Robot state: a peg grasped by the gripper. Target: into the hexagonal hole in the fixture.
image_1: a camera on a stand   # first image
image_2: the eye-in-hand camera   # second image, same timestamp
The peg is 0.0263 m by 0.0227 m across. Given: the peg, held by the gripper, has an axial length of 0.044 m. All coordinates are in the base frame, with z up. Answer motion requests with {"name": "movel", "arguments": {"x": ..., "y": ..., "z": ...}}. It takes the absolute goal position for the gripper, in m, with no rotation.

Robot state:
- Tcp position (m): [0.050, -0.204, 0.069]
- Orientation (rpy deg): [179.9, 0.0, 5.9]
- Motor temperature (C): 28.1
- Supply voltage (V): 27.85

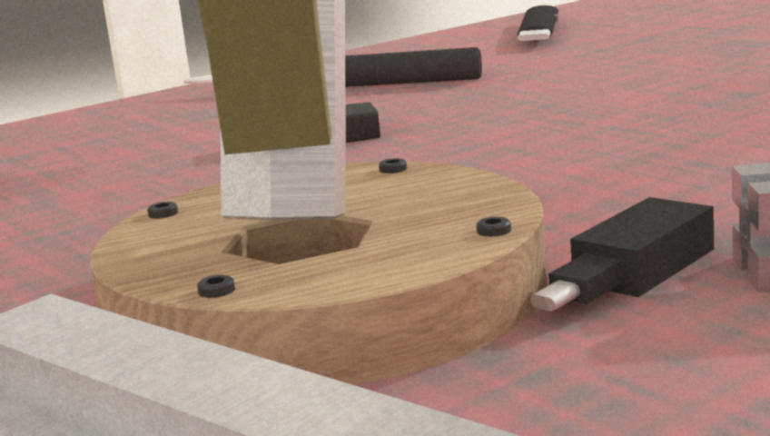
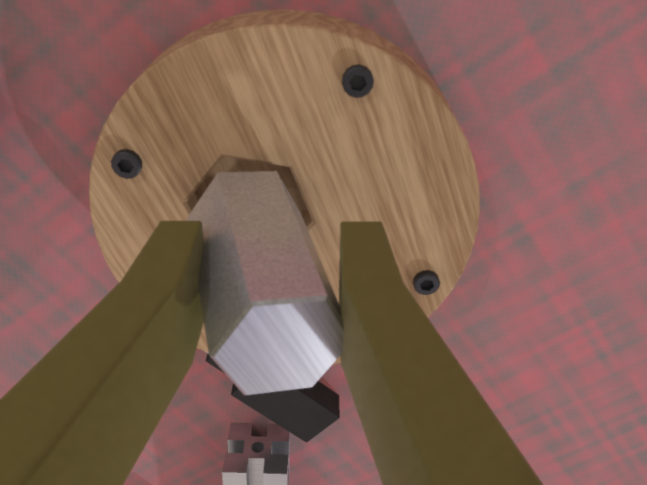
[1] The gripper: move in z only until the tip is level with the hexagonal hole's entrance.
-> {"name": "movel", "arguments": {"x": 0.050, "y": -0.204, "z": 0.065}}
